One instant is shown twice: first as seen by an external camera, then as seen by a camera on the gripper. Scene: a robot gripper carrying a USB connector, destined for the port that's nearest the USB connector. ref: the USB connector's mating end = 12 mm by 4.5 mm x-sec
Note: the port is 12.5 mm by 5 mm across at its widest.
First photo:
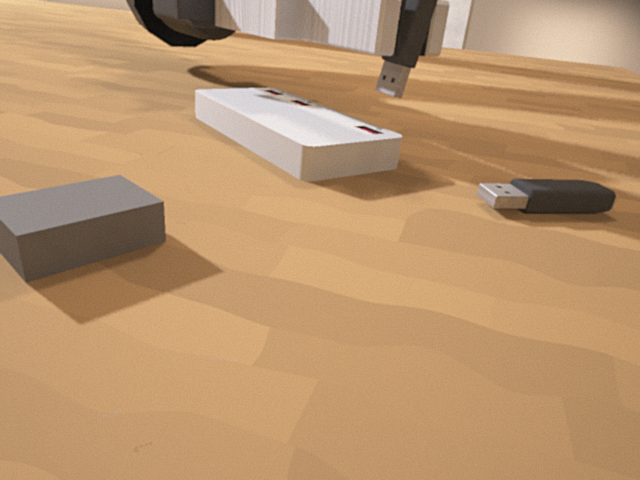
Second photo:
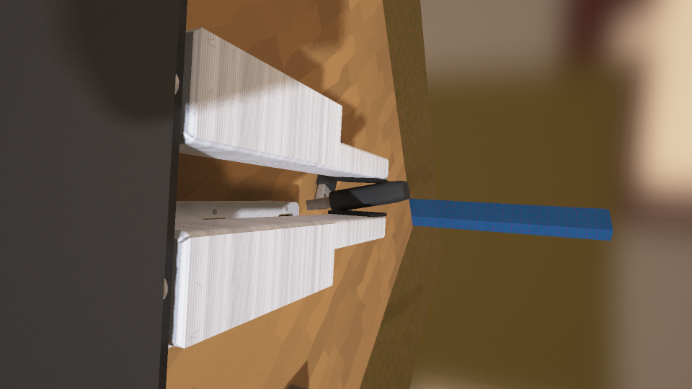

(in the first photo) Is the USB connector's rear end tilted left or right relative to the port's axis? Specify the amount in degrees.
10° right

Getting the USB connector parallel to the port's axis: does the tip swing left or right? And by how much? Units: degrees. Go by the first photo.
10° right

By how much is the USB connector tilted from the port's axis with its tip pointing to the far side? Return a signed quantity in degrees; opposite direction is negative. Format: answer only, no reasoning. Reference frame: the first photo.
-7

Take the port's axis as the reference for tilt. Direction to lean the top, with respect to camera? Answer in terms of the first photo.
Toward the camera.

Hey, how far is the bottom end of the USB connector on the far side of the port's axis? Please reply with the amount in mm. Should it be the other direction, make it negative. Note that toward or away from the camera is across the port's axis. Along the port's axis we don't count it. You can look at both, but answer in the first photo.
5.4

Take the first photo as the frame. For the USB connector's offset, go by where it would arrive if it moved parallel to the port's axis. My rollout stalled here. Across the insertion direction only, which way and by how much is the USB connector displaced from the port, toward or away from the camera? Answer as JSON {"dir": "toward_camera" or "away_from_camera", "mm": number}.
{"dir": "away_from_camera", "mm": 5.4}

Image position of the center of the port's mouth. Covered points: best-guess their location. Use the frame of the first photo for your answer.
[368, 129]

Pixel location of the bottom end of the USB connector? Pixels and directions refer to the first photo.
[387, 94]

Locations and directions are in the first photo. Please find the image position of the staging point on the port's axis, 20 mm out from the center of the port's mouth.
[375, 78]

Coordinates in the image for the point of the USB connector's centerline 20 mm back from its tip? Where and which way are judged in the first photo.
[404, 42]

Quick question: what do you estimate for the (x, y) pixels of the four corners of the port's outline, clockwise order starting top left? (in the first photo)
[354, 126], [363, 125], [383, 133], [374, 134]

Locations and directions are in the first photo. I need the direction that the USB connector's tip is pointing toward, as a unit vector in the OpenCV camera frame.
[-0.27, 0.90, 0.35]

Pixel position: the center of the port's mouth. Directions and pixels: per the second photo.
[285, 219]

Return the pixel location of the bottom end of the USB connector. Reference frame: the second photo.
[311, 205]

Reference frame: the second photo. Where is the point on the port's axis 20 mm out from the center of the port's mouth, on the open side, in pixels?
[322, 223]

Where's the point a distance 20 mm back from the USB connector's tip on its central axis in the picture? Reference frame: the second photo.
[351, 198]

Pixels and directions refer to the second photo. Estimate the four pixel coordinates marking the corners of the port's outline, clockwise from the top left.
[278, 215], [292, 214], [291, 224], [278, 225]

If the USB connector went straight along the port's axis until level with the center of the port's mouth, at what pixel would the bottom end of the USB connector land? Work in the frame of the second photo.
[286, 203]

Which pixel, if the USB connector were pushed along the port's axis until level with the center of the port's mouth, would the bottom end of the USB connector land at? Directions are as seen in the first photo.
[382, 128]

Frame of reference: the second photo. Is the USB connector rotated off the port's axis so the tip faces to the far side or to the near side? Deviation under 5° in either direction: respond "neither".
neither
